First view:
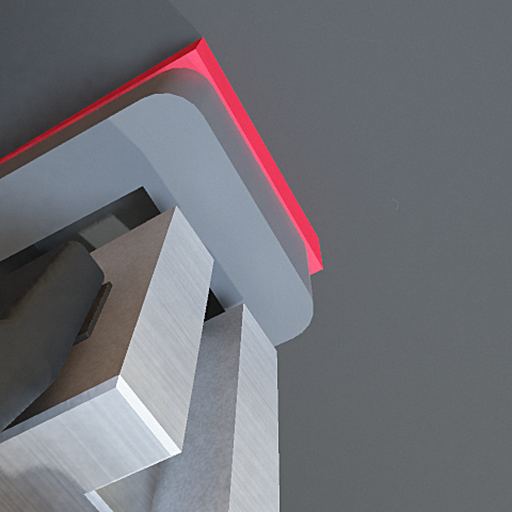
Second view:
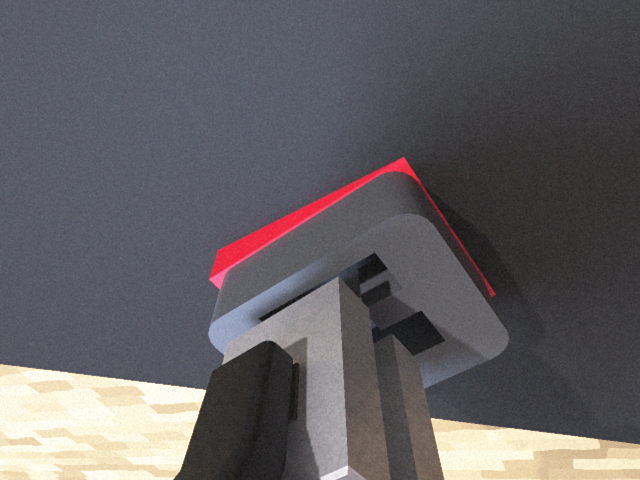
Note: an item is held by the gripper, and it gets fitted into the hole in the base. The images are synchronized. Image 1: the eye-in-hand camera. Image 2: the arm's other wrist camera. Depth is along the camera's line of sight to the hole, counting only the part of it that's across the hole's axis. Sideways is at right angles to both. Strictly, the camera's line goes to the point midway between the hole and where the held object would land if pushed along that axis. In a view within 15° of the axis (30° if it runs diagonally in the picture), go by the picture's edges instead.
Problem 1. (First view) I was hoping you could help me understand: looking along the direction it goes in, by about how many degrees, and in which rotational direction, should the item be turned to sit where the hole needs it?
2° clockwise

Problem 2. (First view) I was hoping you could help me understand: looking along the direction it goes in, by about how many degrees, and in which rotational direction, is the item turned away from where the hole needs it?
2° counterclockwise

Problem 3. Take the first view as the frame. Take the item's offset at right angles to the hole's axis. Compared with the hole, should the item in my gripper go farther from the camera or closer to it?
It should go farther from the camera.

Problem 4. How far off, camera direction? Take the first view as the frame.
3.2 mm too close to the camera.

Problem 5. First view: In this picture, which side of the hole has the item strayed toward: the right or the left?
It has strayed toward the right.

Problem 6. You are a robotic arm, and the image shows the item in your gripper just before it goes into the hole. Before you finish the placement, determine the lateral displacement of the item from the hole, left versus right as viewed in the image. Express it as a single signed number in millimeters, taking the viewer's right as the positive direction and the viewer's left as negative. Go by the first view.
+8.6 mm

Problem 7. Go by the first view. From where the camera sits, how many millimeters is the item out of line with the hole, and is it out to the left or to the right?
8.6 mm, to the right
